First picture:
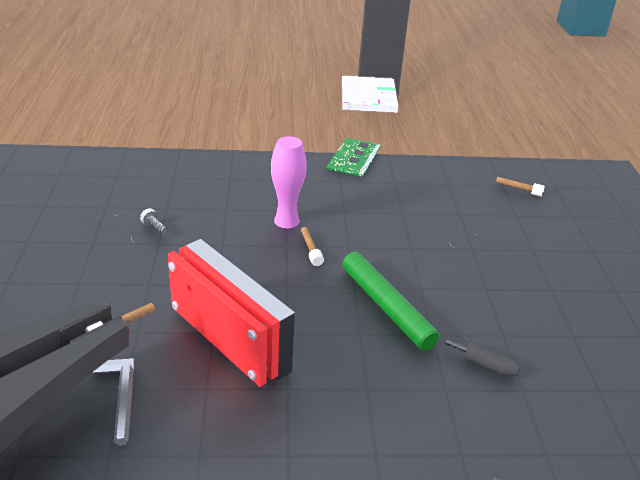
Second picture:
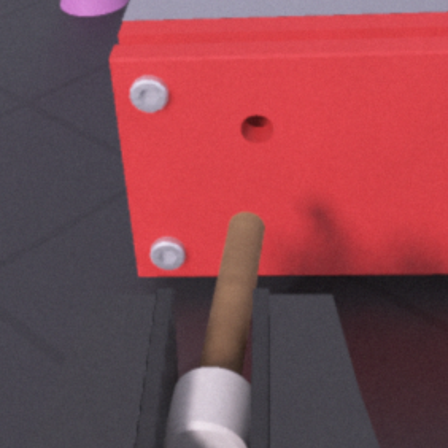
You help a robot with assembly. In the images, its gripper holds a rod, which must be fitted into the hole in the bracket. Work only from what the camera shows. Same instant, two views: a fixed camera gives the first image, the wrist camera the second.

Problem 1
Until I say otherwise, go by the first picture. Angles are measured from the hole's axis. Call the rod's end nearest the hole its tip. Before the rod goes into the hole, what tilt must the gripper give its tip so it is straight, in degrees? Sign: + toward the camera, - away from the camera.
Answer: -2°
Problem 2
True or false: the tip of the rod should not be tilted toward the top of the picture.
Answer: False
